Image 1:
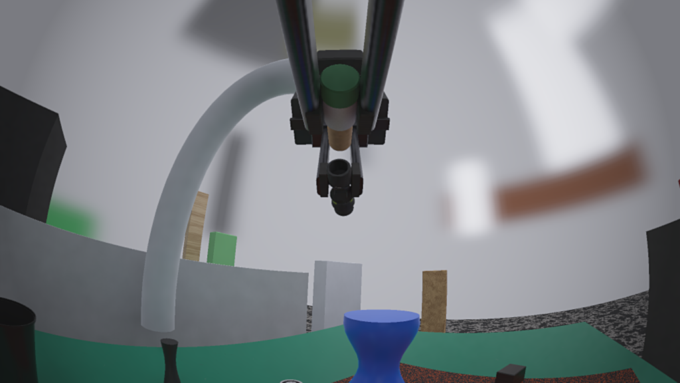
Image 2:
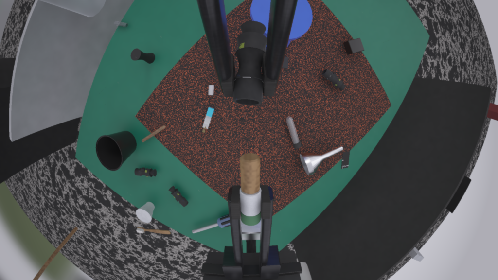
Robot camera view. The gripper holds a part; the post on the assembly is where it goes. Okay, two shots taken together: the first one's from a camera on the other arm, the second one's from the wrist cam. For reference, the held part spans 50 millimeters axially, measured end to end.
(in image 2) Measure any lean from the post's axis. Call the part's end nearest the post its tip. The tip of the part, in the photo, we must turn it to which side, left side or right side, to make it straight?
right

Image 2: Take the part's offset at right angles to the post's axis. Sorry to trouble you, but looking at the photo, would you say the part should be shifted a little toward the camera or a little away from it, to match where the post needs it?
toward

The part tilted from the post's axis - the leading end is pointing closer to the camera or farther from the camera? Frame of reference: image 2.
Closer

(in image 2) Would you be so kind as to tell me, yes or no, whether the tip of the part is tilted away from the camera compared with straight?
No
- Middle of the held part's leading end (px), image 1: (338, 167)
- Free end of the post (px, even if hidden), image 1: (339, 141)
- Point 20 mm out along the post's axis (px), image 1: (339, 156)
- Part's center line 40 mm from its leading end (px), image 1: (343, 201)
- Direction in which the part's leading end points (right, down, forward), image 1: [-0.08, -0.59, -0.80]
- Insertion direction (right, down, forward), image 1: [0.00, -0.27, -0.96]
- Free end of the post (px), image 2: (250, 156)
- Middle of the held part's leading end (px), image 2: (247, 102)
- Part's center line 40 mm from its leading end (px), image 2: (252, 40)
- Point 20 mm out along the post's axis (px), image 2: (249, 124)
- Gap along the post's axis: 32.2 mm
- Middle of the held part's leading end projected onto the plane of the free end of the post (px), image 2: (248, 155)
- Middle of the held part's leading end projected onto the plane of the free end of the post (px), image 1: (338, 145)
